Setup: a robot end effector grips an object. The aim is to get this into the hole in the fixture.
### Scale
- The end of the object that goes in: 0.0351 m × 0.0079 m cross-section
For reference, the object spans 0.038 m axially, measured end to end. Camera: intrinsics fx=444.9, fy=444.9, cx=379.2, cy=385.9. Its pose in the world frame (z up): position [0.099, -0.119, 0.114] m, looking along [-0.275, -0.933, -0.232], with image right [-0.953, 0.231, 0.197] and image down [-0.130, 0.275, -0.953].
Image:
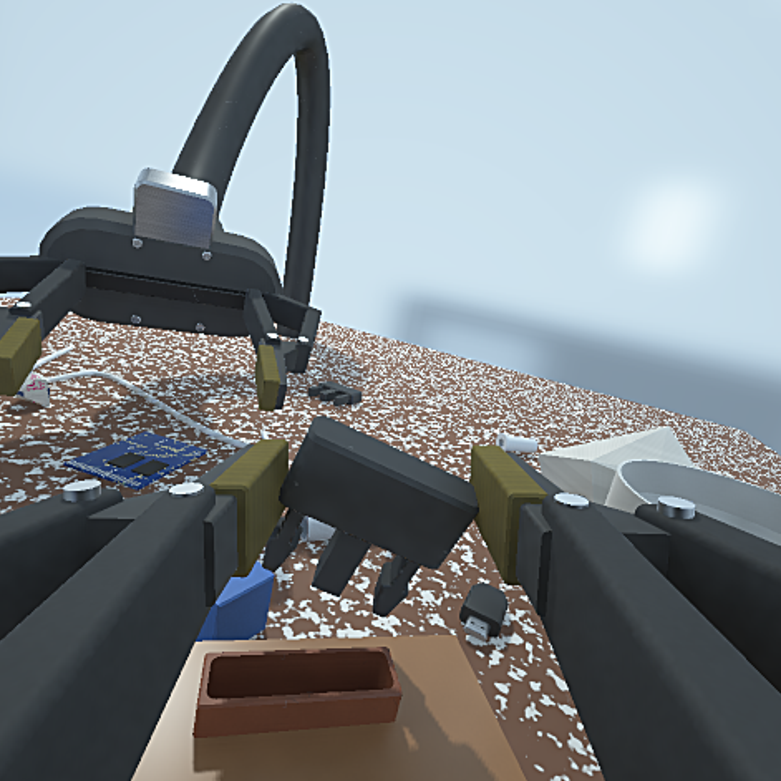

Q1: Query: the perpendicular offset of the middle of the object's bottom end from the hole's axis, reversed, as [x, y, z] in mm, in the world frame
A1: [5.6, 18.2, 0.0]
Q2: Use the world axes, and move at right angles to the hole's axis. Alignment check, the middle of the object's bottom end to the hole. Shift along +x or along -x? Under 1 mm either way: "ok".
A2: +x
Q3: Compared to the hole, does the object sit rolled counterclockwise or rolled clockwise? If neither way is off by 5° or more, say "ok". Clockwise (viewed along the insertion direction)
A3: clockwise
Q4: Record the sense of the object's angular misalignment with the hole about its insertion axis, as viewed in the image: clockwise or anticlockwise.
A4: clockwise
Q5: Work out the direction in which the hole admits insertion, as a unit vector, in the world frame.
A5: [0.00, 0.00, -1.00]
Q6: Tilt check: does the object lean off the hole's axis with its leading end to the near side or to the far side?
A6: far side
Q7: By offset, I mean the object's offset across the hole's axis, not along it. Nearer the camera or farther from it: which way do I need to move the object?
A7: Nearer the camera.
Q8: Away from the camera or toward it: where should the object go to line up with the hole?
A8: Toward it
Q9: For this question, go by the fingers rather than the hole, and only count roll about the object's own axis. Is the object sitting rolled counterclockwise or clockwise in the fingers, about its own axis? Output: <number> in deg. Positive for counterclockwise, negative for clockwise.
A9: -4
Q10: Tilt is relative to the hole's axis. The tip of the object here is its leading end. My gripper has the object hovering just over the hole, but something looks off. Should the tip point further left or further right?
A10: Further right.
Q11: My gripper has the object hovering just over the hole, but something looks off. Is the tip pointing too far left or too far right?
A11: Too far left.
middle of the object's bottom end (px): (327, 580)
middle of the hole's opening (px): (304, 672)
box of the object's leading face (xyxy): [260, 542, 387, 618]
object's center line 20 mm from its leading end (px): (362, 520)
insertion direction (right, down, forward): [-0.20, 0.95, 0.23]
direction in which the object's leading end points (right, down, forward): [-0.43, 0.82, 0.37]
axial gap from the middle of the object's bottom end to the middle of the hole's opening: 7.4 mm
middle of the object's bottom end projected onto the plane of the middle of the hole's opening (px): (322, 606)
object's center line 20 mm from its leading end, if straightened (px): (342, 505)
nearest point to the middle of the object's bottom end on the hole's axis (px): (310, 642)
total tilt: 18°
